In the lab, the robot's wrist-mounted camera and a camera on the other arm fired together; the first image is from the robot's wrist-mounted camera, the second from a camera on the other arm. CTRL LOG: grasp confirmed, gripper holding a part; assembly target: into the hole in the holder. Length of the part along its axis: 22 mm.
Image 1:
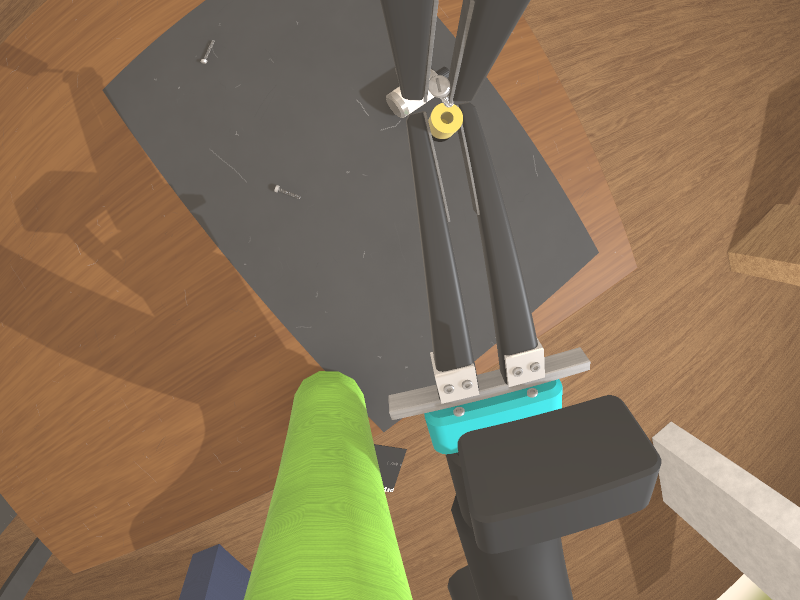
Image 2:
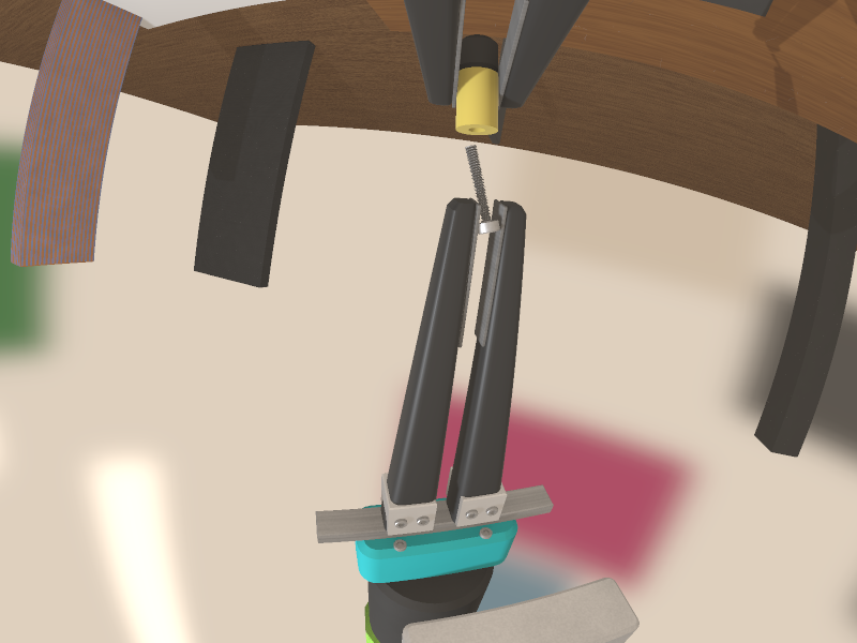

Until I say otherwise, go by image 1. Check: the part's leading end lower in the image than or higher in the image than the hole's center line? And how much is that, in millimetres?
higher, 4.1 mm

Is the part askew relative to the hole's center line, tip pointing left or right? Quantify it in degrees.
right, 14 degrees

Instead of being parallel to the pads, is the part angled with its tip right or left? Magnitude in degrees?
right, 13 degrees
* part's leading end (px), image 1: x=448, y=103
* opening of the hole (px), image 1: x=447, y=117
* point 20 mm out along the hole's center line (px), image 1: x=456, y=104
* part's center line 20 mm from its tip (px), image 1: x=439, y=86
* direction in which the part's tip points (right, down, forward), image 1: [0.23, -0.25, 0.94]
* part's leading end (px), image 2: x=470, y=146
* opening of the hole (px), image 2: x=476, y=130
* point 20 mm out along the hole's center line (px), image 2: x=475, y=212
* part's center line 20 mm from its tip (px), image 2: x=487, y=225
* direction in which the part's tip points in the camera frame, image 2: [-0.21, -0.95, -0.23]
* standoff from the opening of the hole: 3.2 mm
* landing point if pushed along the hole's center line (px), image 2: x=470, y=133
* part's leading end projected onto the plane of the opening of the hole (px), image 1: x=447, y=105

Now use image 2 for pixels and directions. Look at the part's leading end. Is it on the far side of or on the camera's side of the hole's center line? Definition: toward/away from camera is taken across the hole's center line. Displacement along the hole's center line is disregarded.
far side

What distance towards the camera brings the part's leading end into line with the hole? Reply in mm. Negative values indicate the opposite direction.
3.8
